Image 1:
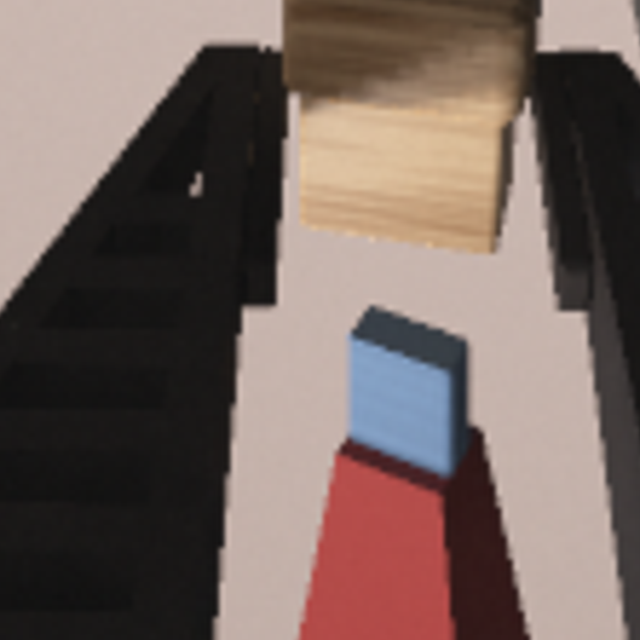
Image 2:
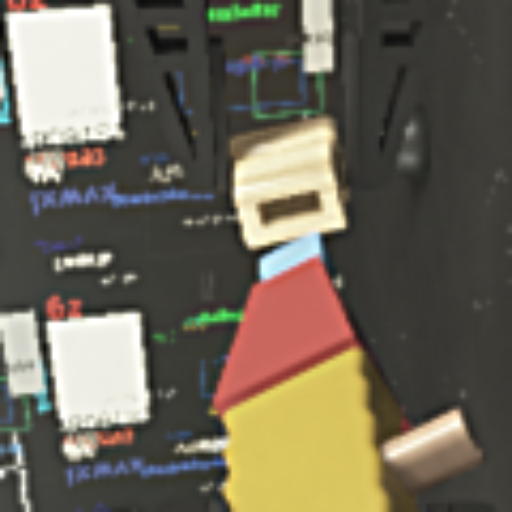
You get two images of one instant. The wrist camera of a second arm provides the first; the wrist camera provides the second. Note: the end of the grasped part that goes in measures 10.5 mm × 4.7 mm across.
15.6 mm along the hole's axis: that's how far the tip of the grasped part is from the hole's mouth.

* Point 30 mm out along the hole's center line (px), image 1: [398, 471]
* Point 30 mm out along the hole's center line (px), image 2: [292, 287]
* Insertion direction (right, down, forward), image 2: [-0.03, -0.44, 0.90]
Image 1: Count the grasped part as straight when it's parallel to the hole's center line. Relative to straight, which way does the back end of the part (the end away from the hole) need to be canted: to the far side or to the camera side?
Camera side
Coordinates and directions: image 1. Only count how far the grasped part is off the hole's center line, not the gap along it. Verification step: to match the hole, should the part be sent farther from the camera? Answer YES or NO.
NO
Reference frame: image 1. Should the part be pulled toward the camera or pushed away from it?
pulled
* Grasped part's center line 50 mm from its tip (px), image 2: [315, 435]
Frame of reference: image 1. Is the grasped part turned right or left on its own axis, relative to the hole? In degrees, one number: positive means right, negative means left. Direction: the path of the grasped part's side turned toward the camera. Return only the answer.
-16
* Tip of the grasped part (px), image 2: [295, 255]
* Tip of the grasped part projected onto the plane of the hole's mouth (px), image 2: [294, 216]
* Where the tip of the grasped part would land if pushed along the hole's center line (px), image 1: [413, 194]
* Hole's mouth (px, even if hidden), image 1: [407, 204]
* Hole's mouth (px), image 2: [290, 209]
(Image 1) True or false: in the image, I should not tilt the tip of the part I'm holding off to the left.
True
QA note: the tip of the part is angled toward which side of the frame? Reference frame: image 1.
Left
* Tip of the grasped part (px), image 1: [408, 337]
